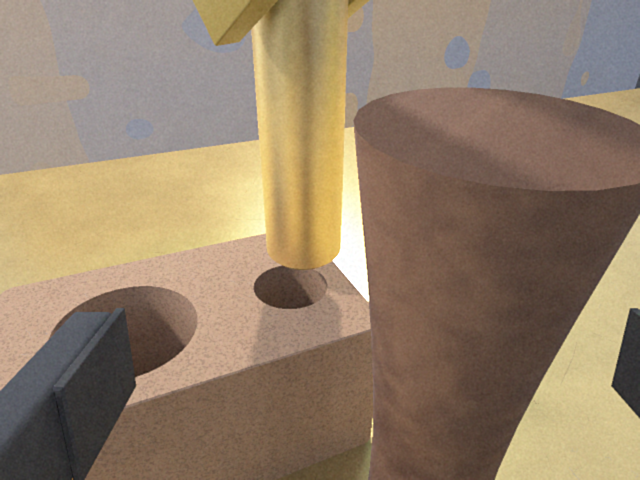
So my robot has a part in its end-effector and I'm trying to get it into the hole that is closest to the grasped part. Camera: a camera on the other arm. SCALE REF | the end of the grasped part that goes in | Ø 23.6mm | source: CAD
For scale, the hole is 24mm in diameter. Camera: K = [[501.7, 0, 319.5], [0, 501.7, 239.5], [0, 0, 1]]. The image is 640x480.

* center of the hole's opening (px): x=290, y=285
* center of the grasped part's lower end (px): x=304, y=251
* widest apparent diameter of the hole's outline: 74 px
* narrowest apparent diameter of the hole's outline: 44 px
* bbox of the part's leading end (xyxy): [273, 235, 334, 270]
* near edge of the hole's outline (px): x=290, y=309
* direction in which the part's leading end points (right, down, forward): [0.00, 0.83, 0.56]
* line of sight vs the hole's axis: 53 deg
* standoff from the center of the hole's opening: 10.7 mm
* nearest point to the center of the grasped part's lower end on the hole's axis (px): x=290, y=258
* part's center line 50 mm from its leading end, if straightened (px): x=303, y=95
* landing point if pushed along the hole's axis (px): x=304, y=278
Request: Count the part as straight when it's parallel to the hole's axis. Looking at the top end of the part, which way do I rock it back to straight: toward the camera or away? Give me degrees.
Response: Away from the camera, 2°
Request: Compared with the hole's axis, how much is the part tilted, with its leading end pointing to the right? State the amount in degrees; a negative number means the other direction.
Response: 1
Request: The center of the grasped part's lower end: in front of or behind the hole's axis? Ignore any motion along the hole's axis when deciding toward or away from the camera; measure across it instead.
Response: behind
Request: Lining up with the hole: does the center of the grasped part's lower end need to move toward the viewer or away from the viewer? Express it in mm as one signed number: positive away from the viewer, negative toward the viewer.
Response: -3.7
